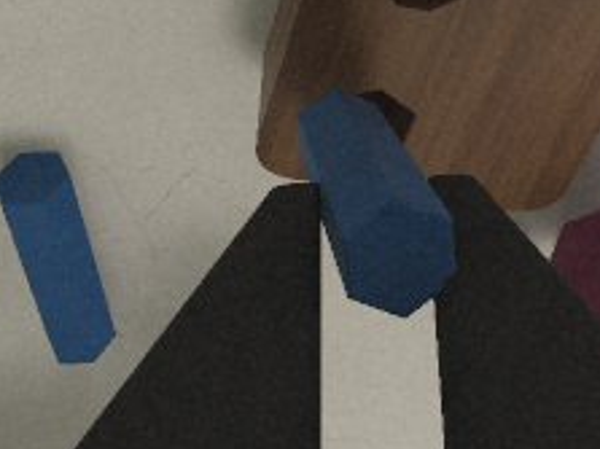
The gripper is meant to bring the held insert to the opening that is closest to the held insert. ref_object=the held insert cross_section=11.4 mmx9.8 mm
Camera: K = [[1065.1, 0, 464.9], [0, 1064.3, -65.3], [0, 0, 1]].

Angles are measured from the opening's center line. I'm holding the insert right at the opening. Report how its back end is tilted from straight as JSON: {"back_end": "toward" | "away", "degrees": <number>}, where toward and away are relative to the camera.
{"back_end": "toward", "degrees": 31}
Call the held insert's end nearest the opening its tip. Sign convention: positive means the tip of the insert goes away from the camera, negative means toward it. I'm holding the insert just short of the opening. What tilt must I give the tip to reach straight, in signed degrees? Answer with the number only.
-31
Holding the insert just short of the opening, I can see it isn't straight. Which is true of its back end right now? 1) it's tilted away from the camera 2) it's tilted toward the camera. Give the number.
2
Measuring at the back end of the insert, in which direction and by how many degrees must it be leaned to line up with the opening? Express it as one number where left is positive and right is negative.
+8°
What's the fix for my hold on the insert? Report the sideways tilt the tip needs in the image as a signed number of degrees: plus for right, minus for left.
8°
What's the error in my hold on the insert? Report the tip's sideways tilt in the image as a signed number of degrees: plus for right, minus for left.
-8°
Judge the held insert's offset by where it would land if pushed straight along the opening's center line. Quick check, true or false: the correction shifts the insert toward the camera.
False
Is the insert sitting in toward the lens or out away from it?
in
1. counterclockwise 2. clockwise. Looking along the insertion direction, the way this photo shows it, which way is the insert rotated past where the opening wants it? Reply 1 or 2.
1
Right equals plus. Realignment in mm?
4 mm
